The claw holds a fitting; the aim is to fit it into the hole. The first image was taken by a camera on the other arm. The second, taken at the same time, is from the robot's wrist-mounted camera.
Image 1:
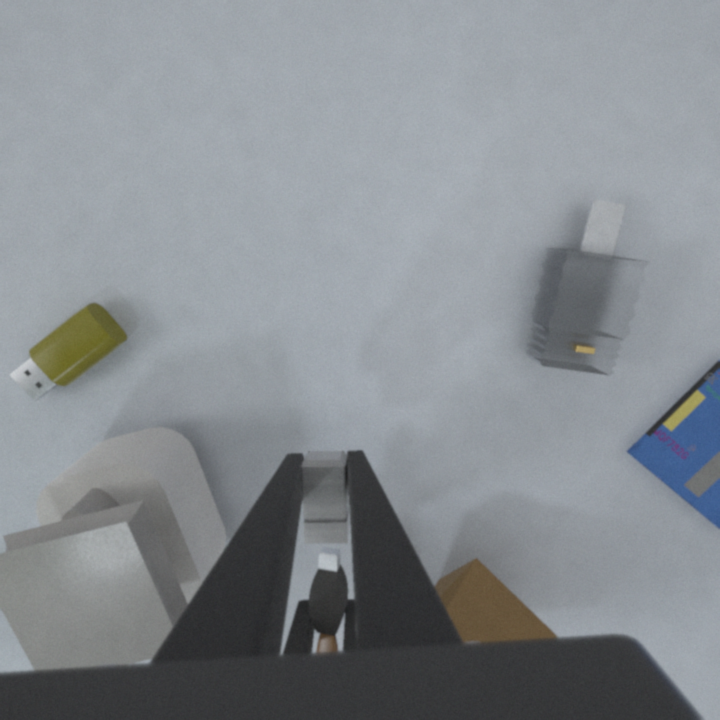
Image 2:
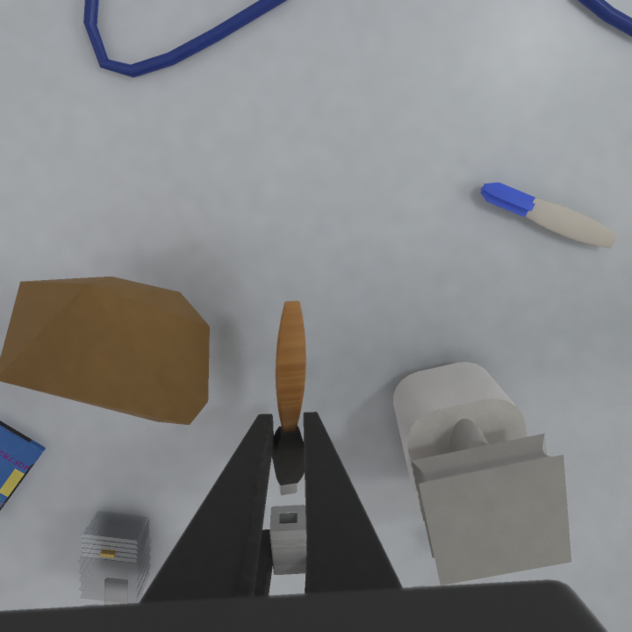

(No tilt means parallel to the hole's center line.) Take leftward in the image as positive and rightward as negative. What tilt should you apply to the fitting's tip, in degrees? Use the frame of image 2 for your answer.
-3.6°

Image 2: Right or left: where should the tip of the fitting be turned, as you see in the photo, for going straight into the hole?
right

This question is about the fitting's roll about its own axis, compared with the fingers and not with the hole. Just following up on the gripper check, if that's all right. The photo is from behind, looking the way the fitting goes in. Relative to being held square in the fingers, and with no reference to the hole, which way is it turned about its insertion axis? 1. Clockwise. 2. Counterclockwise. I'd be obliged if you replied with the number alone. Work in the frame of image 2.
2

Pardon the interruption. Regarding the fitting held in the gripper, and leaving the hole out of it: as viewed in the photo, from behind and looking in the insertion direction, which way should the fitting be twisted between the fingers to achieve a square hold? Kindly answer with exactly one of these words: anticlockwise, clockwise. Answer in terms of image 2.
clockwise

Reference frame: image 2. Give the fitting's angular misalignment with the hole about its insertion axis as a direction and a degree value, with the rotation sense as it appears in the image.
anticlockwise 11.1 deg

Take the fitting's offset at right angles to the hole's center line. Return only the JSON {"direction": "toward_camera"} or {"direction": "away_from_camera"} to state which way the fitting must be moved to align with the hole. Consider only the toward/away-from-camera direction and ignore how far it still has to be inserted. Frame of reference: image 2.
{"direction": "toward_camera"}

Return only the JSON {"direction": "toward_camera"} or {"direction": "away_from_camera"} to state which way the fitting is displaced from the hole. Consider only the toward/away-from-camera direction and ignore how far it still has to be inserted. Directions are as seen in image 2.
{"direction": "away_from_camera"}

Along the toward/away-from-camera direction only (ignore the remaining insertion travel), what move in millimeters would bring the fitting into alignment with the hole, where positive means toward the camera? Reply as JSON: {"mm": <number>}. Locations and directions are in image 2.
{"mm": 4.6}
